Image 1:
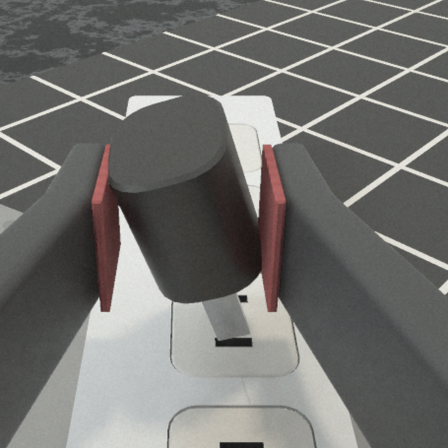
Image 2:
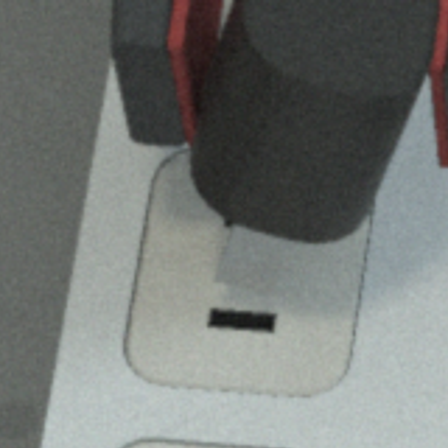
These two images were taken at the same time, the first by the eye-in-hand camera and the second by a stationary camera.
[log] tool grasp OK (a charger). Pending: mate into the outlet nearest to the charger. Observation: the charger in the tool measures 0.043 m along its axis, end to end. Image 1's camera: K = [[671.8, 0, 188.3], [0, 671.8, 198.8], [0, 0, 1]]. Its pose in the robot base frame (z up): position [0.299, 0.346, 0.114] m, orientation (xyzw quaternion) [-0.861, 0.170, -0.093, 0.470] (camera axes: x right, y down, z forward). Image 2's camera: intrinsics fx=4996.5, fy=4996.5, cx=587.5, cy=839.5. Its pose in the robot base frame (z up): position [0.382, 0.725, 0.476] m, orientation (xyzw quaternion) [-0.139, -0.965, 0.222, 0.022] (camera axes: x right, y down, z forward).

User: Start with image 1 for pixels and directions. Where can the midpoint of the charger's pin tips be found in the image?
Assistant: [232, 310]
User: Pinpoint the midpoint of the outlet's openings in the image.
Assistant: [231, 319]
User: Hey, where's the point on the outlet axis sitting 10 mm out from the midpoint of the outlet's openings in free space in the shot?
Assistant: [233, 281]
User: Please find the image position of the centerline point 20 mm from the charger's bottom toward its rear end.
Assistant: [204, 238]
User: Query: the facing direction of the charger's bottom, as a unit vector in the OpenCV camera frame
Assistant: [0.29, 0.75, 0.60]
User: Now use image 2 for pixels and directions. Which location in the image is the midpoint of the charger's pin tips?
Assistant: [250, 238]
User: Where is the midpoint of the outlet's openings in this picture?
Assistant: [250, 270]
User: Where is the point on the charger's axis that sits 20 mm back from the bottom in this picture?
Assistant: [293, 126]
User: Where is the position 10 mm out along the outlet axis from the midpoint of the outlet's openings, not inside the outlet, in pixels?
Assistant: [242, 219]
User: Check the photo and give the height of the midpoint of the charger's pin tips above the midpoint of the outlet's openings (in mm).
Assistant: 3.9 mm
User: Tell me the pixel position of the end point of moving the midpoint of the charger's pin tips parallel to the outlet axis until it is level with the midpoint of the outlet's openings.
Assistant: [253, 258]
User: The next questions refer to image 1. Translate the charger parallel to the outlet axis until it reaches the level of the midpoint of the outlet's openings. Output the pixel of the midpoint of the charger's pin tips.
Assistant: [231, 324]
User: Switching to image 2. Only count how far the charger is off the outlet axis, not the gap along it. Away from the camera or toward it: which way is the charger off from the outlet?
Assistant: away
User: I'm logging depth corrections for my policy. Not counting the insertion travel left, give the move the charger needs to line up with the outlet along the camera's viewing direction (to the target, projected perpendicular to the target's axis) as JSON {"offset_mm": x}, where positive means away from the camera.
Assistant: {"offset_mm": -1.5}
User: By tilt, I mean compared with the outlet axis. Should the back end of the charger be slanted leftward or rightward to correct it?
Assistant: It should be slanted leftward.
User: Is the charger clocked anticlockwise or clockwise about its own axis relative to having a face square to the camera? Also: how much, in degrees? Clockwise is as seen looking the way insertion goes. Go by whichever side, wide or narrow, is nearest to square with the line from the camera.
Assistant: Anticlockwise, 9°
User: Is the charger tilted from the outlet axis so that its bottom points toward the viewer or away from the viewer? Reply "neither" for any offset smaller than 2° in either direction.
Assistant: neither
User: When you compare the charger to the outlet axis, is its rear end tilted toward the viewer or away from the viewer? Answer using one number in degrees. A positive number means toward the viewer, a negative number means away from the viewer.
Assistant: -1
